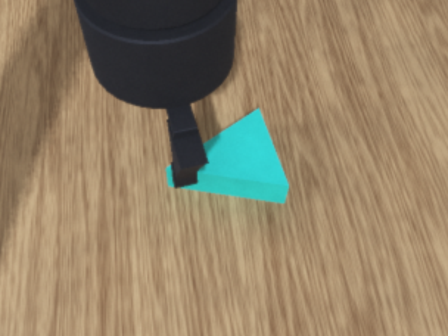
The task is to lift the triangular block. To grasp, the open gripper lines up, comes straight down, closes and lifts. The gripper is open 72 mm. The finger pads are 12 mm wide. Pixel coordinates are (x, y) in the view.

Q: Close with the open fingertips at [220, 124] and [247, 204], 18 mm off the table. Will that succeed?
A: Yes.
